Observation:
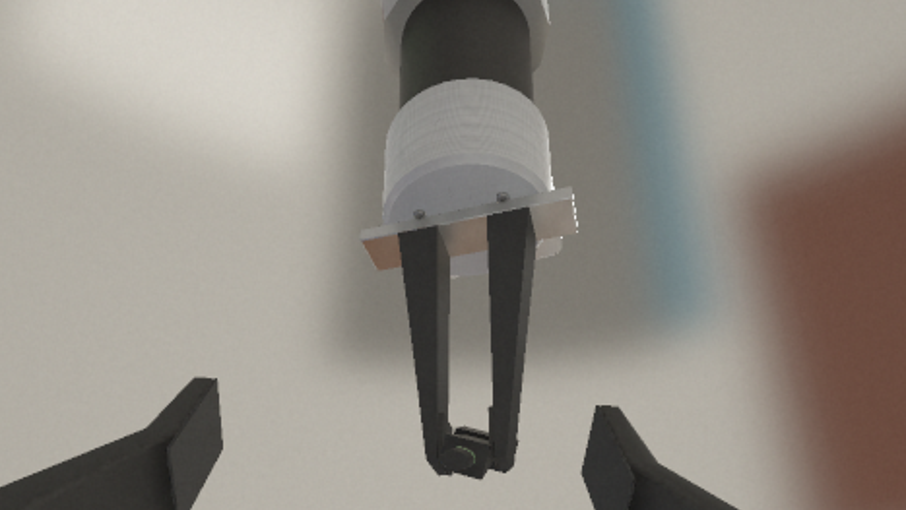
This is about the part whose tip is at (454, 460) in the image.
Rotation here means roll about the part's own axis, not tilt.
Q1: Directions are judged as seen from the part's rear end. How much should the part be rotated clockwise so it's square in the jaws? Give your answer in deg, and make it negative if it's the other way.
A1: 20.8
